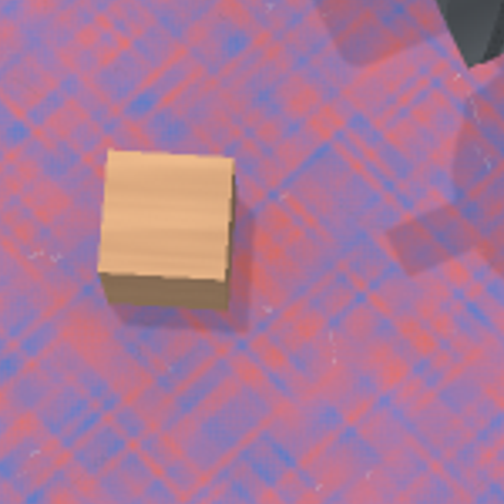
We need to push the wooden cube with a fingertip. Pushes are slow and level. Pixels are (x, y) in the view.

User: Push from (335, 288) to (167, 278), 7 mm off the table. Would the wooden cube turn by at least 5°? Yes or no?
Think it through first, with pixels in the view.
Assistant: In the view, it goes mostly left.
The center of mass is at (169, 232). Projected to the push's height, it's at (171, 242).
The push's line passes below the center of mass.
Pushing left, below the center of mass, turns it clockwise.
Answer: Yes
